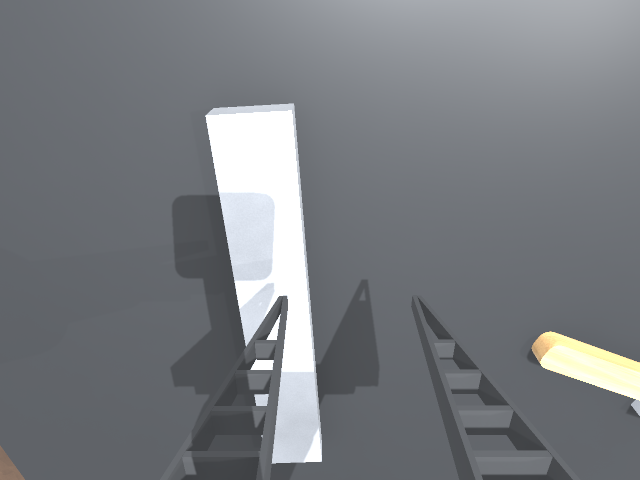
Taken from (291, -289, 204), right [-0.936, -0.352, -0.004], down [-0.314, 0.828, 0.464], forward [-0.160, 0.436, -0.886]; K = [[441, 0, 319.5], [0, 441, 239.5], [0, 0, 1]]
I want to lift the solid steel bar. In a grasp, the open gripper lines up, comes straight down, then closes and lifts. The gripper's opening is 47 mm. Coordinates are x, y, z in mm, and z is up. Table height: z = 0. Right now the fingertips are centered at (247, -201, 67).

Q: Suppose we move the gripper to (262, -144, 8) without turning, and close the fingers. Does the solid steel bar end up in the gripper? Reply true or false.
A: true
